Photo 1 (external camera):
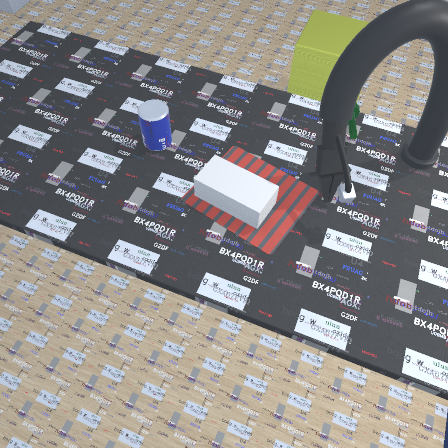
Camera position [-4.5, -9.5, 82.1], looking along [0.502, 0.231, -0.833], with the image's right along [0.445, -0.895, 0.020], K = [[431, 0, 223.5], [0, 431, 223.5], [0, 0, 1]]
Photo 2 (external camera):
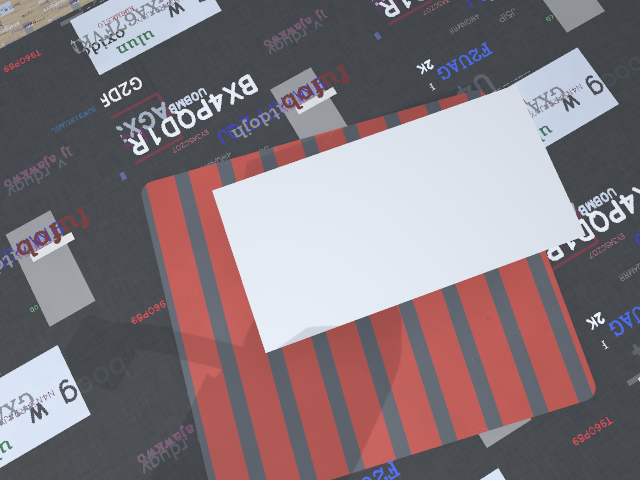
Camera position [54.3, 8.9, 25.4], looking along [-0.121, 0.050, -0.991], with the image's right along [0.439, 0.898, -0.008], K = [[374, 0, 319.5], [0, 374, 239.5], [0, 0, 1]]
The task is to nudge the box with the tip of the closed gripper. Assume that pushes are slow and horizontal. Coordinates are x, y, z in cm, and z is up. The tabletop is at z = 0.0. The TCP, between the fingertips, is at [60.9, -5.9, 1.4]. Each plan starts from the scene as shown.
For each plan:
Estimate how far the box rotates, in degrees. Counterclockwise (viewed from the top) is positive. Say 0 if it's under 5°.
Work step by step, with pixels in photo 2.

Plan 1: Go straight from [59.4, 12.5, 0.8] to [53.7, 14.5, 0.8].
Center of mass: [386, 223]
Path: [408, 336] to [396, 243]
Looking along the push, its line passes 0.9 cm right of the center of mass.
Pushing on the right turns it counterclockwise.
Answer: 18

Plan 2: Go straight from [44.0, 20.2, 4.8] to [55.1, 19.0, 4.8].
Center of mass: [386, 223]
Path: [418, 47] to [493, 222]
Looking along the push, its line passes 5.2 cm left of the center of mass.
Pushing on the left turns it clockwise.
Answer: -39
